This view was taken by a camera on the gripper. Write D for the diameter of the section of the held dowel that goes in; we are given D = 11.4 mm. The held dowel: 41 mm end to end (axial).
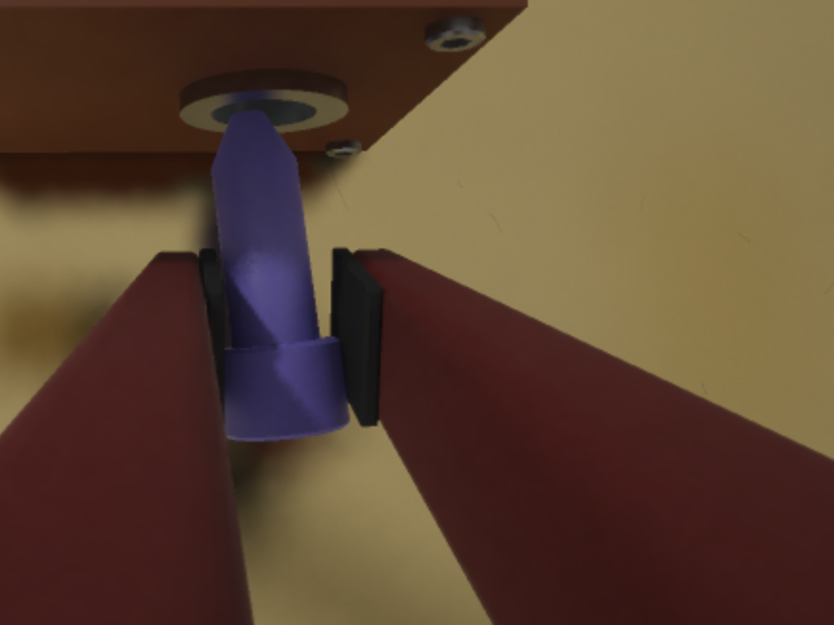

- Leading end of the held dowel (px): [247, 114]
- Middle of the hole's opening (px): [263, 114]
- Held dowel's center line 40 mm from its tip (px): [285, 421]
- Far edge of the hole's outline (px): [263, 126]
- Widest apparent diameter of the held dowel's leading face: 34 px
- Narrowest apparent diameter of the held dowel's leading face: 8 px
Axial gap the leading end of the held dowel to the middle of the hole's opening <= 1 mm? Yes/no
Yes
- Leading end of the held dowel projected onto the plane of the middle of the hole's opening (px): [247, 112]
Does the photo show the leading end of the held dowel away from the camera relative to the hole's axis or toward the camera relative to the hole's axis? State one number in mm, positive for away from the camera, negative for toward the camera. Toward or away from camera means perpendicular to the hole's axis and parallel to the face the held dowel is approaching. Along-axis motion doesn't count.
-1.3
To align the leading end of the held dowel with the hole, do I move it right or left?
Right
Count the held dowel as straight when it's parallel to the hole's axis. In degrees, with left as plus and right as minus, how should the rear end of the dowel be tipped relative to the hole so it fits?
+6°
